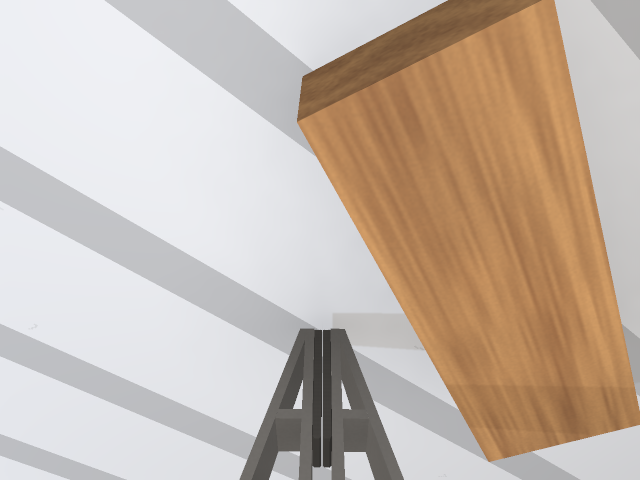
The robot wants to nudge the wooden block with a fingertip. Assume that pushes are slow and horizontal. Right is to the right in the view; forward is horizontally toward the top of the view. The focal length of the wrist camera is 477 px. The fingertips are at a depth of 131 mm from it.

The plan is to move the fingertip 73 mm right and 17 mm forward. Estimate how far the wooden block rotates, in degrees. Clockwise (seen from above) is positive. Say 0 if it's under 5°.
-46
